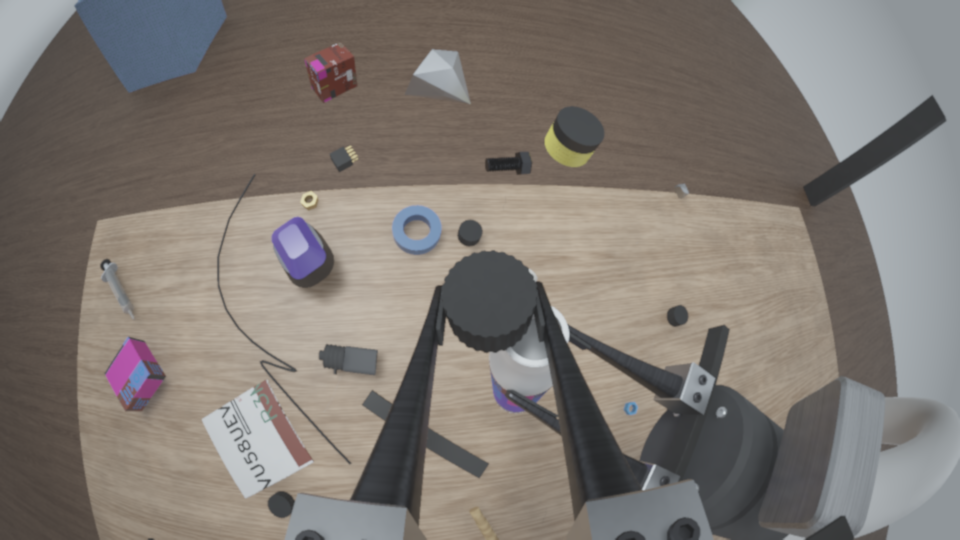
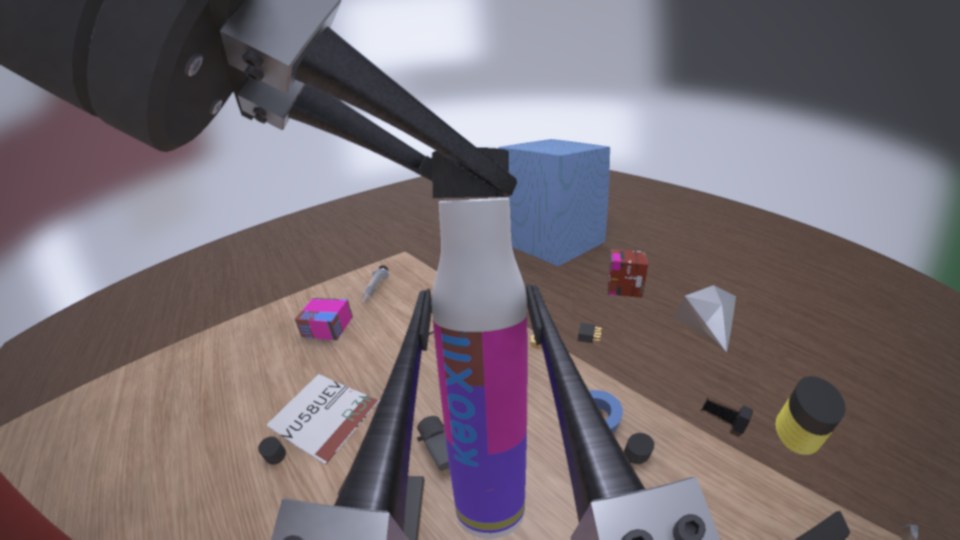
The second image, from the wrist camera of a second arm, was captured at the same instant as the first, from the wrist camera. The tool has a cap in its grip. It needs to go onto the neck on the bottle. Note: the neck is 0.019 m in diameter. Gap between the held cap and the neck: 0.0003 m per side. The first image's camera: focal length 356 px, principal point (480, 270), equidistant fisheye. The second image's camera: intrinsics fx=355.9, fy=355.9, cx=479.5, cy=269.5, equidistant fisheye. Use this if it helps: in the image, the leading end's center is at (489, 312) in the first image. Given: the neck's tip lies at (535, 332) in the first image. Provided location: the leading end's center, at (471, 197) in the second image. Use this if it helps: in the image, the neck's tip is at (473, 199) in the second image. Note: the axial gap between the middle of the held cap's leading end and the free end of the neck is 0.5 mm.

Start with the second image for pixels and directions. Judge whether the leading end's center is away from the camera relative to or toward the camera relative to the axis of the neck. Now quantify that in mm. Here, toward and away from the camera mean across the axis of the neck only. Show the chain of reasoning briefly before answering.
The second image: leading end at (471, 197), neck at (473, 199)
The first image: leading end at (489, 312), neck at (535, 332)
Let g be the gap along the axis, d the offset away from the second image's camera, and s the offset to the right in the second image
s ≈ -0.8 mm
In the second image it looks 0.6 mm out along the axis: 1.0 g + 0.01 d = 0.6
In the first image it looks -13.7 mm across the axis (right is positive): -0.99 d + 0.17 s = -13.7
Solving: g = 0.5 mm, d = 13.7 mm
=> Away, 13.7 mm

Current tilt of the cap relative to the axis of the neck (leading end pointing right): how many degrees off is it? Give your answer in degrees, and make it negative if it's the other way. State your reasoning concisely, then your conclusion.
Leading end at (471, 197)
10 mm back along its center line: (470, 164)
If it were straight, that would be at (469, 165)
The difference has a component of 1.0 px right
At about 3.28 px/mm, that's 1.0 / 3.28 = 0.3 mm
Its tail end leans asin(0.3 / 10) = 2° that way, so its leading end points left
=> -2

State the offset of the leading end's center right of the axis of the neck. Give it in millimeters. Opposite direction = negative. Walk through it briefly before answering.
Leading end at (471, 197), neck at (473, 199)
Gap along the axis ≈ 0.5 mm
Pushed straight on, it lands at (471, 199)
Its miss has a component of 2.8 px left
Scale that way ≈ 3.48 px/mm
Offset = 2.8 / 3.48 = 0.8 mm
=> -0.8
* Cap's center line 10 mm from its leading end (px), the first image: (489, 297)
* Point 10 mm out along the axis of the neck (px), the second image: (472, 162)
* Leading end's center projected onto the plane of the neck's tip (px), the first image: (489, 313)

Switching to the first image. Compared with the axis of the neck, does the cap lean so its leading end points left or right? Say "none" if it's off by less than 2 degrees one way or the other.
none
